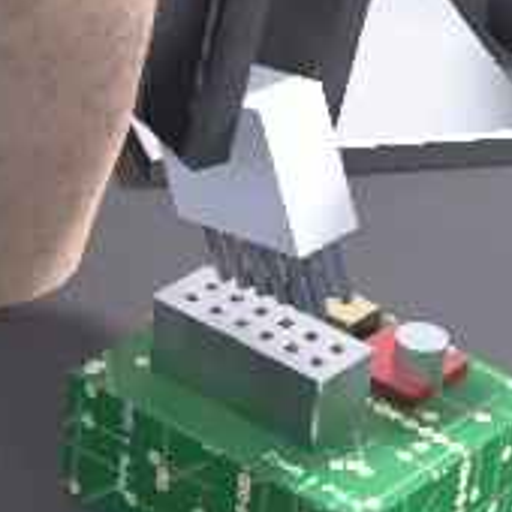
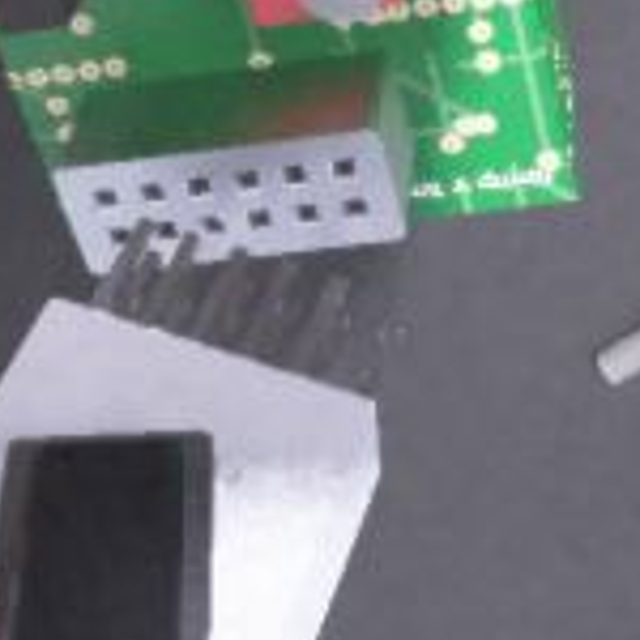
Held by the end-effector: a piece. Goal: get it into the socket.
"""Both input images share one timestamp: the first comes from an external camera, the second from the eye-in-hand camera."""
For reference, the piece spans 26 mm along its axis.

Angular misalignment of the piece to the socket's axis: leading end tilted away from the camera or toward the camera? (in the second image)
toward
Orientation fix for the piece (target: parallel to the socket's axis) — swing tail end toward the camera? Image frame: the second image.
yes
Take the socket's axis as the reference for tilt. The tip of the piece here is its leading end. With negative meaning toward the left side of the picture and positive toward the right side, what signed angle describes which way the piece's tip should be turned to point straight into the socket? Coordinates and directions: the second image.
-13.3°
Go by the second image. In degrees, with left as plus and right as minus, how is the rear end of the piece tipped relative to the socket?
+13.3°
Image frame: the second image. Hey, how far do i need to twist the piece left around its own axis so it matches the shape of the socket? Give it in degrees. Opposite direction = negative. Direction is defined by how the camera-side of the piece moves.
13.3
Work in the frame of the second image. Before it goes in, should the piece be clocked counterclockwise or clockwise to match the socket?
counterclockwise
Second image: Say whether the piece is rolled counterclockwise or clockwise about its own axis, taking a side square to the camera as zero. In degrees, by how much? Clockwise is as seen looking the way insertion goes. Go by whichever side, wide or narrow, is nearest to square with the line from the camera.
counterclockwise, 19.6 degrees
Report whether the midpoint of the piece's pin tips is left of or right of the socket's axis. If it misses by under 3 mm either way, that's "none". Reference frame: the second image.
right
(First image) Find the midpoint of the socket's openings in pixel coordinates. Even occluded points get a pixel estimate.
(262, 322)
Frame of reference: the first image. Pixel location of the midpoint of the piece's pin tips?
(285, 291)
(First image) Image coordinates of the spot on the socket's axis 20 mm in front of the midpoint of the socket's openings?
(279, 164)
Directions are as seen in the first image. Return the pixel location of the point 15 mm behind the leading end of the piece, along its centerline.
(251, 168)
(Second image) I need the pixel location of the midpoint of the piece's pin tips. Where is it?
(268, 274)
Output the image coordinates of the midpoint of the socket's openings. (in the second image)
(229, 205)
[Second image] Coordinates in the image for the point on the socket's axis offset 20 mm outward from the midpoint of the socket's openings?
(175, 432)
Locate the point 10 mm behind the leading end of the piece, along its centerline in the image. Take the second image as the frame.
(205, 402)
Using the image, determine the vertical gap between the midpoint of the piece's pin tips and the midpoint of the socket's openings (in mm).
6.1 mm
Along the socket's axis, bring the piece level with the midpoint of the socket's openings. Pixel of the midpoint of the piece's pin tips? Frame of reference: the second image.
(280, 212)
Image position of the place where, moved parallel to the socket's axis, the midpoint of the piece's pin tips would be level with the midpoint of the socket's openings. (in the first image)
(280, 338)
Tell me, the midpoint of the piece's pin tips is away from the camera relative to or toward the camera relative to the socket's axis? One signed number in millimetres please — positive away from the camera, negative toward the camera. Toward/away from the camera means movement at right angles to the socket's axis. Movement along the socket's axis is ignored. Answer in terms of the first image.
-3.0
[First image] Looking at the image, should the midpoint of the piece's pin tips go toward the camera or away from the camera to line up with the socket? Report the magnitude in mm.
away, 3.0 mm
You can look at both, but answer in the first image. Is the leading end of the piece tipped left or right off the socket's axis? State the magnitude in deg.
right, 19.2 degrees
